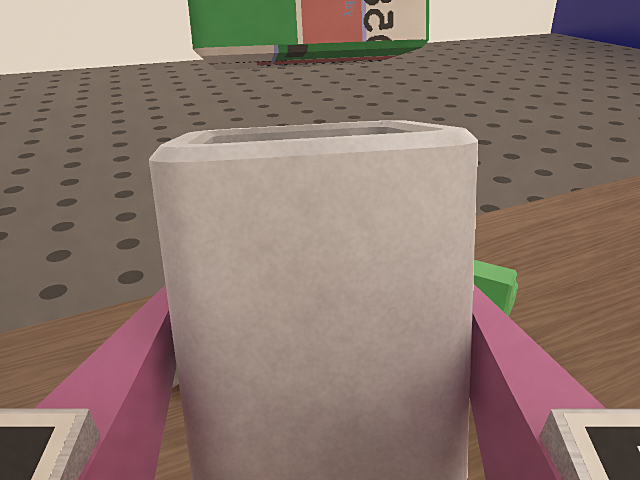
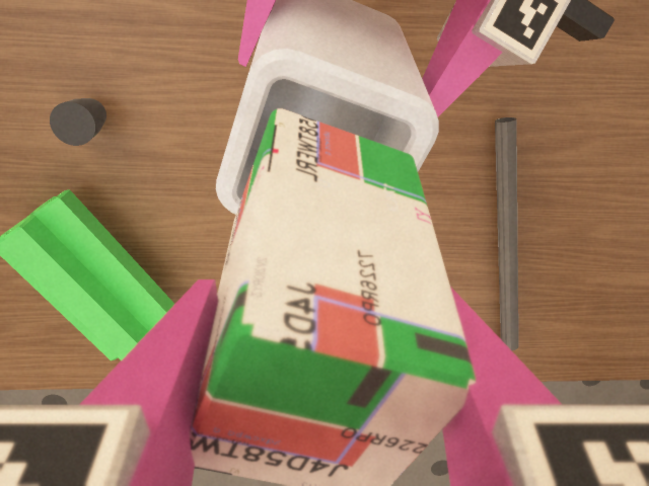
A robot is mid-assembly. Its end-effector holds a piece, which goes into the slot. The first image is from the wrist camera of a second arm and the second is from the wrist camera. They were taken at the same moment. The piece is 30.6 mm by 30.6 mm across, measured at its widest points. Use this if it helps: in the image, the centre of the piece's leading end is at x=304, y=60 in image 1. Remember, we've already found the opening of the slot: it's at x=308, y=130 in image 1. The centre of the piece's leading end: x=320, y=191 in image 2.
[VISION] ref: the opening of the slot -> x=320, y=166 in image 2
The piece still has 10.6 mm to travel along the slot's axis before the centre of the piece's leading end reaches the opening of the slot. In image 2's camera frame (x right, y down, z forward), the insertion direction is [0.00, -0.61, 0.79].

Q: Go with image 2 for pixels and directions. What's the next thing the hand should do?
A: It's lined up and straight, so push it straight in.

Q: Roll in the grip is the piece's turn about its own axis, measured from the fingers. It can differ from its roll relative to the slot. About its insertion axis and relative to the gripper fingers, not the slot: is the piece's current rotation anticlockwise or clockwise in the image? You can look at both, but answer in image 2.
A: clockwise

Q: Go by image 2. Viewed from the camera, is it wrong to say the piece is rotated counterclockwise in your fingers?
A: Yes
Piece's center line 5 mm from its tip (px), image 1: x=302, y=25
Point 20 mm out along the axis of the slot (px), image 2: x=320, y=216
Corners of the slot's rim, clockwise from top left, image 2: x=274, y=76, x=416, y=128, x=357, y=239, x=233, y=201
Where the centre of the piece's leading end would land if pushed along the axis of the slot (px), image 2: x=320, y=166
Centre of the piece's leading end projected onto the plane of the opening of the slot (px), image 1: x=308, y=130
